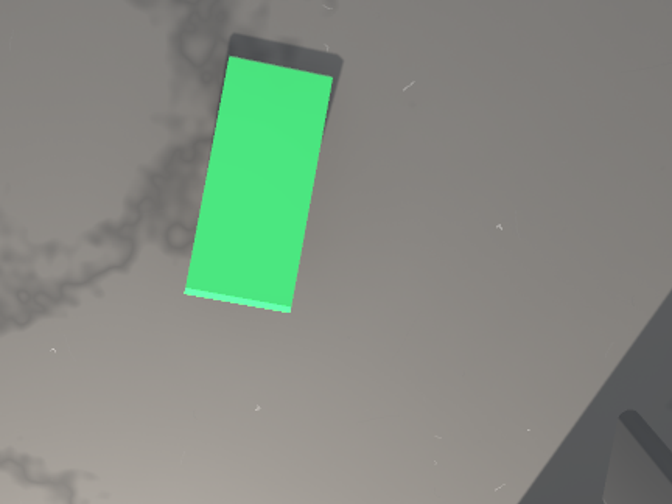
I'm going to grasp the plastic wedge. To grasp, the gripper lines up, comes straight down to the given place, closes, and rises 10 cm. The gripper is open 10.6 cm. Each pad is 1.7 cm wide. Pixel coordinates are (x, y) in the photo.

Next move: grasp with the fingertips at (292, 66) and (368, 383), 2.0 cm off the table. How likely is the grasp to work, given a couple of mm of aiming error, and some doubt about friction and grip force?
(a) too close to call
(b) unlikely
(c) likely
b
